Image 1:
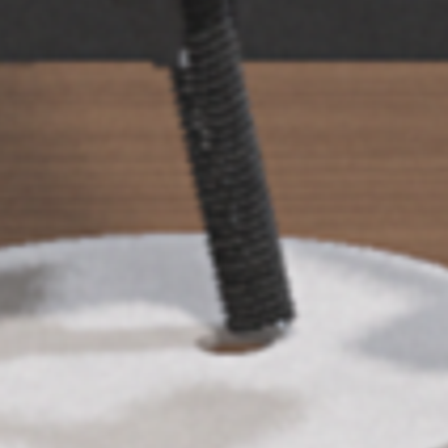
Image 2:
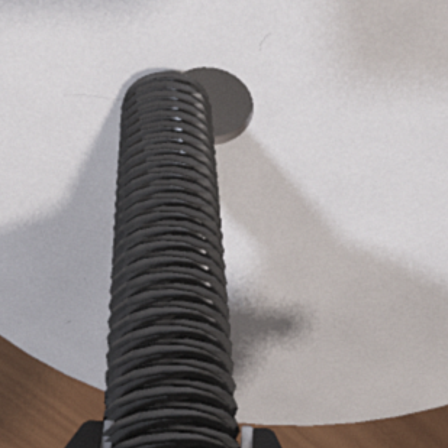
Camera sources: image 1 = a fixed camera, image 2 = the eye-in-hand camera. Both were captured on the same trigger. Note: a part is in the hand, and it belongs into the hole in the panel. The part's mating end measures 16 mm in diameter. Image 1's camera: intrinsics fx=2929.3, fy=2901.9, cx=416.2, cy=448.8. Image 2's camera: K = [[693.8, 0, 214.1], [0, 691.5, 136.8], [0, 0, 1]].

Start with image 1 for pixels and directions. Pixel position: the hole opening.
[235, 342]
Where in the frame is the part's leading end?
[262, 324]
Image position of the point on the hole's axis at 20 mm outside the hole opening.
[231, 251]
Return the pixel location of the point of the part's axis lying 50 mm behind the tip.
[211, 98]
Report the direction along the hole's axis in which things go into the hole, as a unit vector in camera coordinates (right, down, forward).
[0.02, 0.93, 0.37]
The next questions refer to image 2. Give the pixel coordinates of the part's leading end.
[166, 104]
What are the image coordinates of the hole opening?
[207, 107]
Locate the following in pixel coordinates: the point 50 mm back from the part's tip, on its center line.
[170, 361]
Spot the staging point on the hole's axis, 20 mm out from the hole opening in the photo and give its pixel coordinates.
[199, 175]
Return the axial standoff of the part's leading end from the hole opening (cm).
0.2 cm
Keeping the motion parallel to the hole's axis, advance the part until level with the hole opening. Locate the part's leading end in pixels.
[167, 97]
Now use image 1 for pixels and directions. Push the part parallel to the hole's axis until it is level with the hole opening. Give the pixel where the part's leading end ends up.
[262, 334]
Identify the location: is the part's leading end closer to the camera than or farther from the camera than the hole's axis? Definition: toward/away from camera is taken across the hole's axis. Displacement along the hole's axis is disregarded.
farther
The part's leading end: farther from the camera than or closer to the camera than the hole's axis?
farther
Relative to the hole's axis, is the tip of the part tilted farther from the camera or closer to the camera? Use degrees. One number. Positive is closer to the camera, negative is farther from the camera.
0
